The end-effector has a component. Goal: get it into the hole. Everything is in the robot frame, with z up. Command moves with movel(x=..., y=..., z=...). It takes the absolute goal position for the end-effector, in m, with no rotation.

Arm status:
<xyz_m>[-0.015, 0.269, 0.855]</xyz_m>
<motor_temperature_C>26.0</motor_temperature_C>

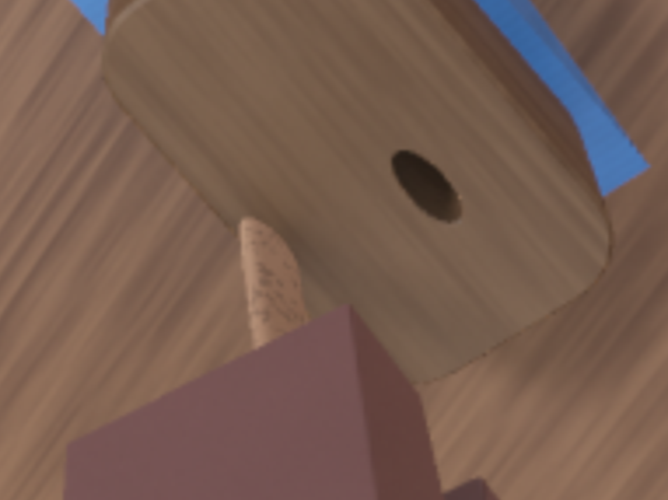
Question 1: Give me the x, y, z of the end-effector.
[-0.015, 0.269, 0.855]
